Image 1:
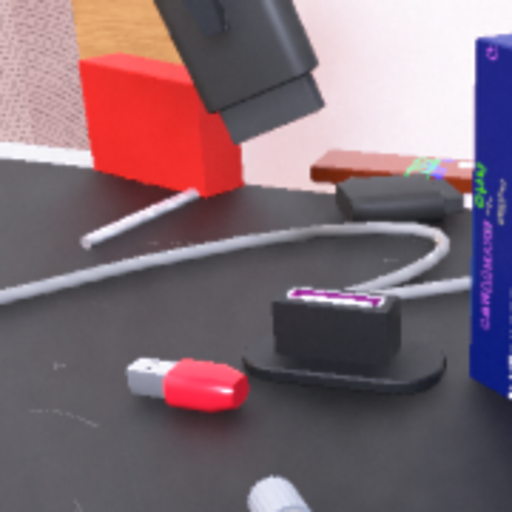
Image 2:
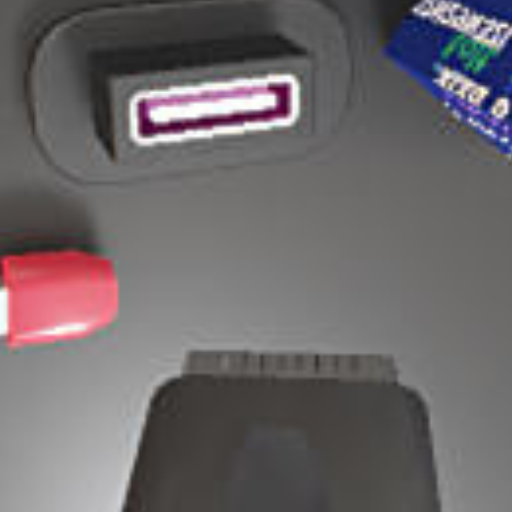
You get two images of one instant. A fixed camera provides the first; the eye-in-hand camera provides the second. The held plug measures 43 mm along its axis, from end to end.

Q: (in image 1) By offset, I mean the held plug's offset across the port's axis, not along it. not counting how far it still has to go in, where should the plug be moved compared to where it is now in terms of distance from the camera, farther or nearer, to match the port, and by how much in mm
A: farther, 14 mm

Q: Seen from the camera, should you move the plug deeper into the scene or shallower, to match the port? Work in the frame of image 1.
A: Deeper

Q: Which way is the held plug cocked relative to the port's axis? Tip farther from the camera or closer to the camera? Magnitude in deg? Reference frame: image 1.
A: Closer, 6°

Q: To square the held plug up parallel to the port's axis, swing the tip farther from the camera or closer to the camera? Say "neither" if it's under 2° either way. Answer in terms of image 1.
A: Farther
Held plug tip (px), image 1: [280, 125]
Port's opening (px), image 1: [336, 297]
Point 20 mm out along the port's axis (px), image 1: [332, 223]
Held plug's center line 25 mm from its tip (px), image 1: [231, 19]
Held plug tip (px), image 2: [290, 372]
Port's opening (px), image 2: [216, 109]
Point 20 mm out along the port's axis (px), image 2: [261, 152]
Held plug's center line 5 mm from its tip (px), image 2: [289, 397]
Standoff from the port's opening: 48 mm
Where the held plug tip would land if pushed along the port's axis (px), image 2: [179, 217]
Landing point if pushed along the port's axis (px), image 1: [292, 316]
